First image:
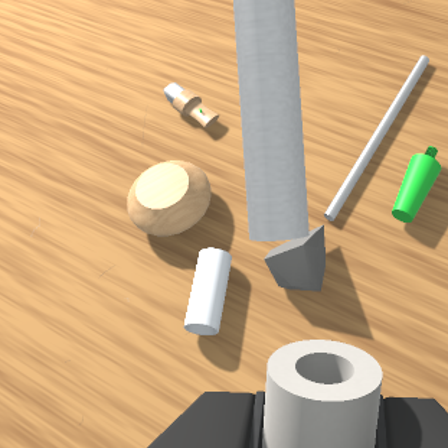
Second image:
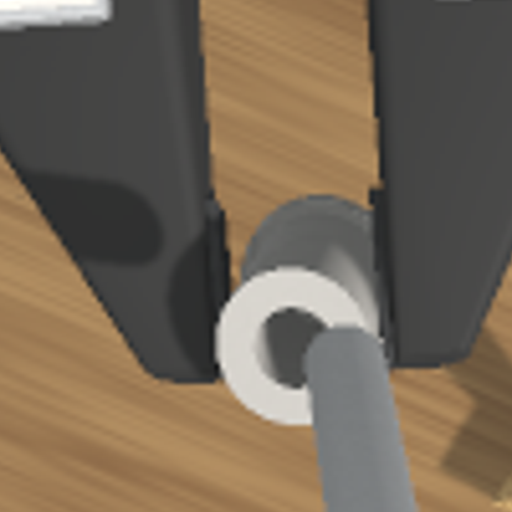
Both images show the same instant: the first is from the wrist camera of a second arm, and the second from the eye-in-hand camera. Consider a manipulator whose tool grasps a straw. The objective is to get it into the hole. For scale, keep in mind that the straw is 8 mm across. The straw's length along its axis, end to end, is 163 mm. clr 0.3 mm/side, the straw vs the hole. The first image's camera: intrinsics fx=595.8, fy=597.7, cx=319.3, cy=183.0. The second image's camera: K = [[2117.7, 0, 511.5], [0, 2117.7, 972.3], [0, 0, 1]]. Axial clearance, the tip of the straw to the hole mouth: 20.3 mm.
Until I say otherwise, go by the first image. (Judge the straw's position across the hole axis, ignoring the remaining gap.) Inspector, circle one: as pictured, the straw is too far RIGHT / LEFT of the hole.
Left
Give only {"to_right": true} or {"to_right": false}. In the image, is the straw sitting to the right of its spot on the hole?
{"to_right": false}
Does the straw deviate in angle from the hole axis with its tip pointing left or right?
Right
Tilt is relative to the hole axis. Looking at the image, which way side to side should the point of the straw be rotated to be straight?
Left
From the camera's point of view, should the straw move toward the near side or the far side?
Toward the far side.
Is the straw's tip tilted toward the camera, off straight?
Yes.
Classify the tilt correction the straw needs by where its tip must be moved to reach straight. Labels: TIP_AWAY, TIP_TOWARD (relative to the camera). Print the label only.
TIP_AWAY
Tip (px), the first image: [279, 236]
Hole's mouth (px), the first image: [324, 367]
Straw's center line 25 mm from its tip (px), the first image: [266, 45]
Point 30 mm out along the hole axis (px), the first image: [342, 164]
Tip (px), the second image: [345, 363]
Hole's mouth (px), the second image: [294, 348]
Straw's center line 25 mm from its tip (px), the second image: [365, 479]
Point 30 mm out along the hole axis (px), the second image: [260, 425]
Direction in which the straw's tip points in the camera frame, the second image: [-0.13, -0.64, 0.76]
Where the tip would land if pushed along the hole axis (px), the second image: [361, 315]
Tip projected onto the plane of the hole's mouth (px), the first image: [270, 374]
